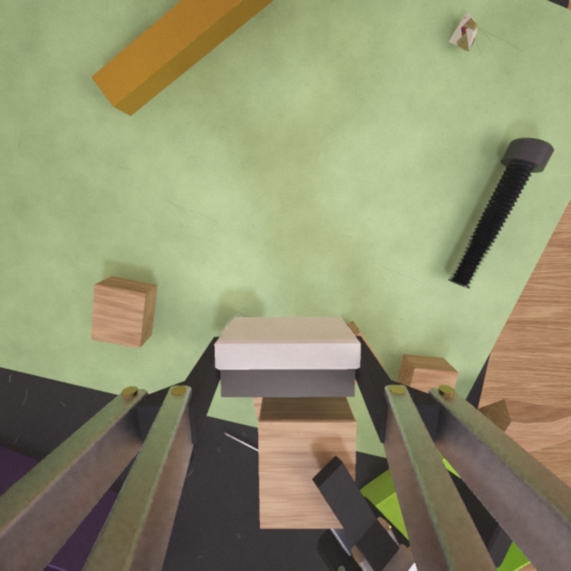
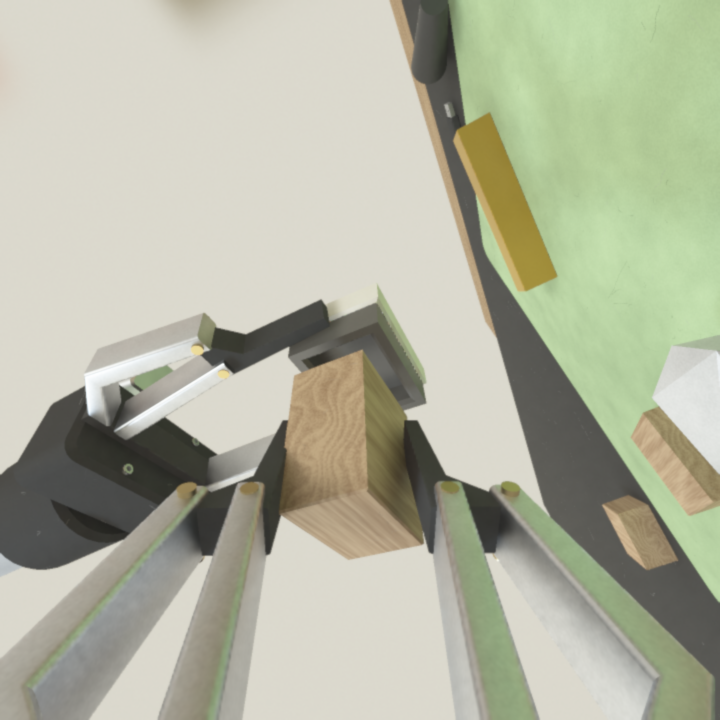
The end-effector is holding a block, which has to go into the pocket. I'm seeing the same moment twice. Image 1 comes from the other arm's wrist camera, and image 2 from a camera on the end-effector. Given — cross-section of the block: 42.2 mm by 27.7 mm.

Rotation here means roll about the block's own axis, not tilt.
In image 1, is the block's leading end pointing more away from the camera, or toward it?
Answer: toward
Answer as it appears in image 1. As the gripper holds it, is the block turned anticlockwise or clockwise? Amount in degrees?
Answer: 27 deg clockwise
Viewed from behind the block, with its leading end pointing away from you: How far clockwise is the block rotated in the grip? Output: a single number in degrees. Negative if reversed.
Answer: -27
